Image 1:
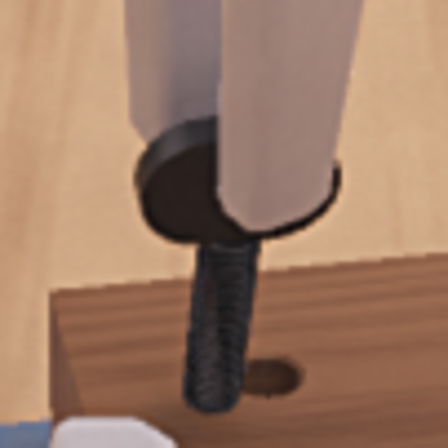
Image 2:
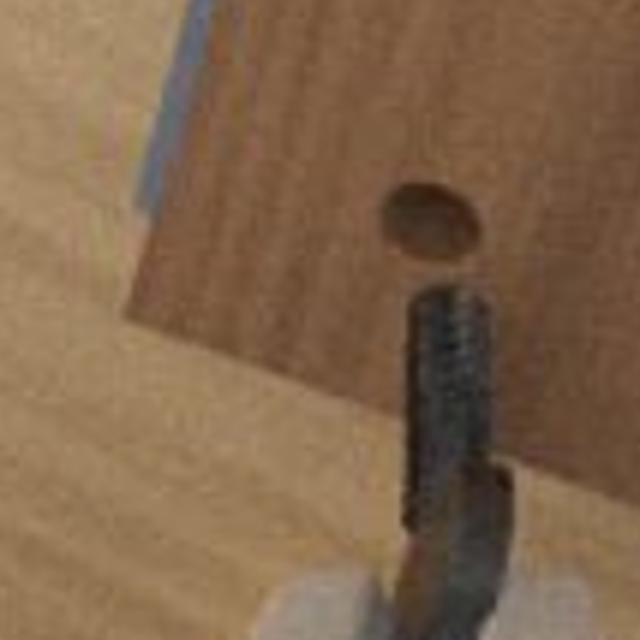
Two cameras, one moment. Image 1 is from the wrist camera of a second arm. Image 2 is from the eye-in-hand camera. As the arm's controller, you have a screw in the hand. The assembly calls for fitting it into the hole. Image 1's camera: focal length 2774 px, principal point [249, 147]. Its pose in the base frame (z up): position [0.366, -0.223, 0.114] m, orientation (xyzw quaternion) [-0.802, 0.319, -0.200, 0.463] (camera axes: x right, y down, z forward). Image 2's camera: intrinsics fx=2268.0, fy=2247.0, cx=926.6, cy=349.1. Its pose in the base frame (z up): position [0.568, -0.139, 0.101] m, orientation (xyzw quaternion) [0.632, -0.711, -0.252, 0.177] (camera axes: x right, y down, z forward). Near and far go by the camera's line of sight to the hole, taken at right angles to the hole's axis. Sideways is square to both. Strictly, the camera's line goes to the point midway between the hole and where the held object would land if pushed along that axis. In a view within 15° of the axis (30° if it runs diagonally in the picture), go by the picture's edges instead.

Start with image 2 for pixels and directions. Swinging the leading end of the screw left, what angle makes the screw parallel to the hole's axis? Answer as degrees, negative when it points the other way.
-13

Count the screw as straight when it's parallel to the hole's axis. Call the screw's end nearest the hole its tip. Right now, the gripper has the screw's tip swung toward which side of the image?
Left

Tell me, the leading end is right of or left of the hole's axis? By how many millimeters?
3.0 mm right

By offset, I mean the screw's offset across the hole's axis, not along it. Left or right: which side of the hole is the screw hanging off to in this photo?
right

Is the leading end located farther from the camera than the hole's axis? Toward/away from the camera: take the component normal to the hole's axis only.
yes

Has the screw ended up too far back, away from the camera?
Yes
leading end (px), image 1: [211, 393]
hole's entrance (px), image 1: [265, 374]
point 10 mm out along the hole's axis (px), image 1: [269, 270]
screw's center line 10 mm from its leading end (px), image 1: [221, 306]
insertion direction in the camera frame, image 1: [-0.03, 0.87, 0.49]
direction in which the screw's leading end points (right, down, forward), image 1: [-0.09, 0.73, 0.67]
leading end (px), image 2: [447, 312]
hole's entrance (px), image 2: [430, 227]
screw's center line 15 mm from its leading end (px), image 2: [446, 477]
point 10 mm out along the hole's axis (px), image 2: [387, 321]
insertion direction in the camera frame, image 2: [0.07, -0.58, 0.81]
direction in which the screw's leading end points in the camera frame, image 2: [-0.16, -0.64, 0.75]
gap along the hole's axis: 0.6 mm
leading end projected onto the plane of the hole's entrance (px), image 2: [450, 306]
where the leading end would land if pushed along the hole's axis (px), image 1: [211, 400]

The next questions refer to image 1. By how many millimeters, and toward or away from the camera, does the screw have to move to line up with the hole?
3.9 mm away from the camera.

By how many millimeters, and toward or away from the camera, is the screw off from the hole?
3.9 mm toward the camera.
